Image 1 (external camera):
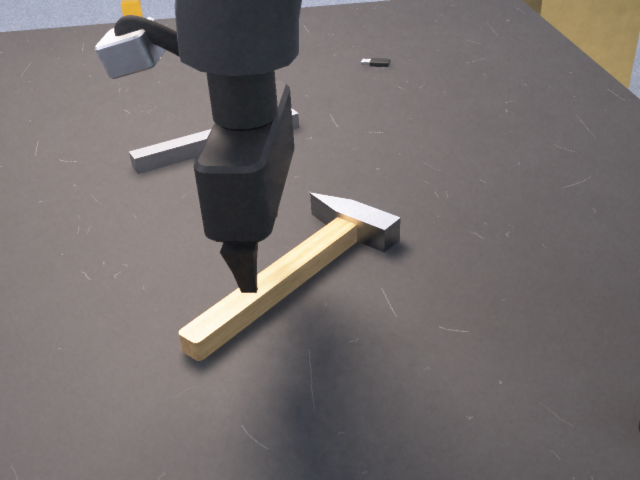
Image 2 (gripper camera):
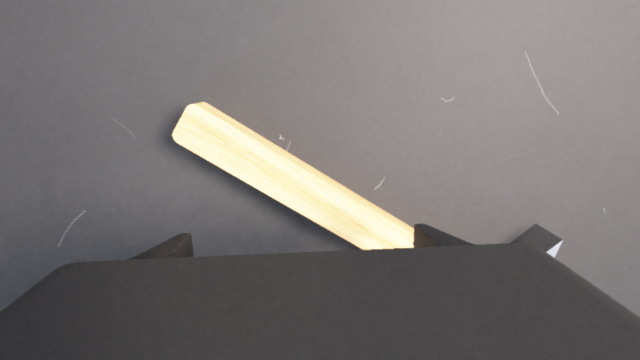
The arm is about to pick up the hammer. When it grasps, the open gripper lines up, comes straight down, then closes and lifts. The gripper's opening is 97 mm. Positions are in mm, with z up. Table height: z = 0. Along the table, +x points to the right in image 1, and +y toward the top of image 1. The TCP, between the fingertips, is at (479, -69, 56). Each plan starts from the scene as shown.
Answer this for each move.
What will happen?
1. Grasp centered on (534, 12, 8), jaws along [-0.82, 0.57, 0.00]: It's held firmly, and lifts cleanly.
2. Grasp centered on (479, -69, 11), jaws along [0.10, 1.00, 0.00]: It swings in the fingers, since they grip too far from its center of mass.
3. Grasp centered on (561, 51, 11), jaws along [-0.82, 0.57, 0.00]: It slips out as the fingers close.
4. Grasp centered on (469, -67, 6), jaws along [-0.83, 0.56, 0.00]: It swings in the fingers, since they grip too far from its center of mass.
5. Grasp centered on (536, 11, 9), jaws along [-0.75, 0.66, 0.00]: It's held firmly, and lifts cleanly.
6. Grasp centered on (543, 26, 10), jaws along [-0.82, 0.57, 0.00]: It's held firmly, and lifts cleanly.
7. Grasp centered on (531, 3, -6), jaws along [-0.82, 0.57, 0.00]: A finger hits the table on the way in.
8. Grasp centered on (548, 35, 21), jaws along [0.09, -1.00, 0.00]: It's held firmly, and lifts cleanly.
